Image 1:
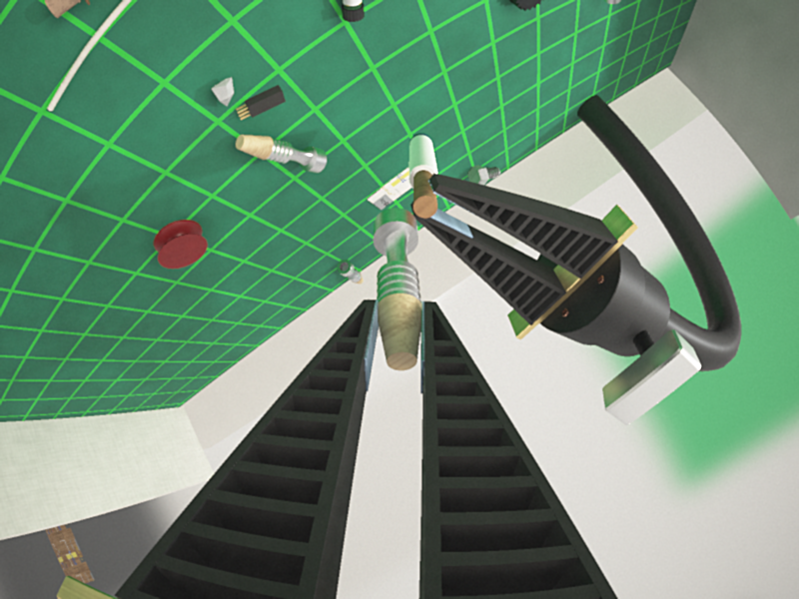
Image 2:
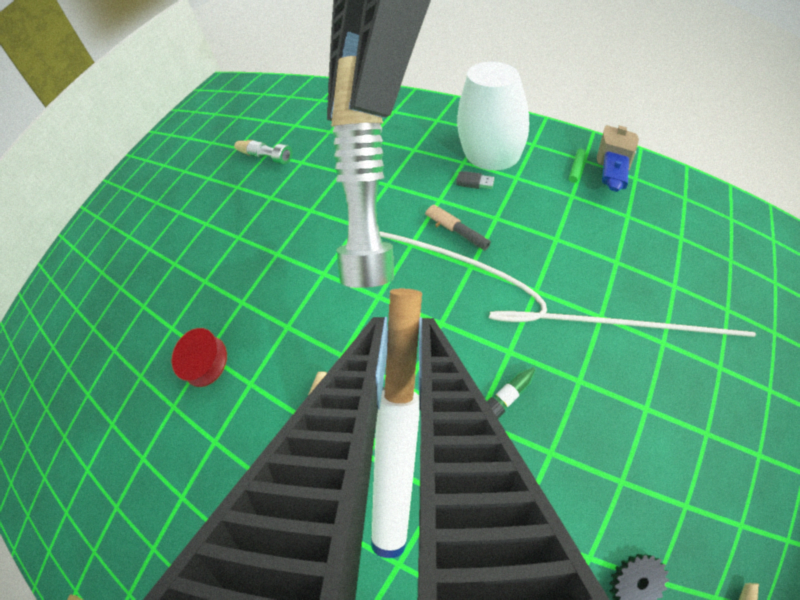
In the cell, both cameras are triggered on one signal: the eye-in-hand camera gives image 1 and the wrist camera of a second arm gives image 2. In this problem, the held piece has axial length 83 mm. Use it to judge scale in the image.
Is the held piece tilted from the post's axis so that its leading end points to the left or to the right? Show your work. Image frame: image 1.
Leading end at (395, 225)
50 mm back along its center line: (398, 295)
If it were straight, that would be at (390, 279)
The difference has a component of 8.2 px to the right
At about 2.53 px/mm, that's 8.2 / 2.53 = 3.2 mm
Its tail end leans asin(3.2 / 50) = 4° that way, so its leading end points to the left
Answer: left
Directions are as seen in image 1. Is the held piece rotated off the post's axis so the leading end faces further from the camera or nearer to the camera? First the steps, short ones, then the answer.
Leading end at (395, 225)
50 mm back along its center line: (398, 295)
If it were straight, that would be at (390, 279)
The difference has a component of 16.2 px further from the camera
At about 2.1 px/mm, that's 16.2 / 2.1 = 7.7 mm
Its tail end leans asin(7.7 / 50) = 9° that way, so its leading end points nearer to the camera
Answer: nearer
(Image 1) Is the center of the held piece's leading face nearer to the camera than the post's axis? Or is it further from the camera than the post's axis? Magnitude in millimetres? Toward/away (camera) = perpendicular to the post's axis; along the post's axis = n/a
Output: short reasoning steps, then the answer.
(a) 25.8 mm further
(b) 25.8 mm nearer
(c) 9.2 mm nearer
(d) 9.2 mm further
Image 1: leading end at (395, 225), post at (425, 207)
Image 2: leading end at (366, 278), post at (405, 292)
Let g be the gap along the axis, d the offset away from image 1's camera, and s the offset to the right in image 1
s ≈ -14.7 mm
In image 1 it looks 8.1 mm out along the axis: 0.38 g + 0.92 d + 0.09 s = 8.1
In image 2 it looks 4.2 mm out along the axis: 0.97 g - 0.12 d - 0.19 s = 4.2
Solving: g = 2.6 mm, d = 9.2 mm
Answer: d
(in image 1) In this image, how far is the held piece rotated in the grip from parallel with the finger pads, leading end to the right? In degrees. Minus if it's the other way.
-5
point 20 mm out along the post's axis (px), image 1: (426, 224)
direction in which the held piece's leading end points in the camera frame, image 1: [-0.03, -0.70, 0.72]
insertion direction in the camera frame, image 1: [0.03, -0.58, 0.82]
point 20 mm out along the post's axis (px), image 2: (409, 238)
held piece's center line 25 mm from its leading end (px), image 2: (362, 215)
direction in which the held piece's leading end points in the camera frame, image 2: [0.04, 0.93, 0.37]
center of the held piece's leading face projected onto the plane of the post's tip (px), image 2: (366, 285)
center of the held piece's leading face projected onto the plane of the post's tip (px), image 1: (395, 223)
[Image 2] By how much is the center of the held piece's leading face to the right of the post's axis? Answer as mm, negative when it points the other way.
-15.1
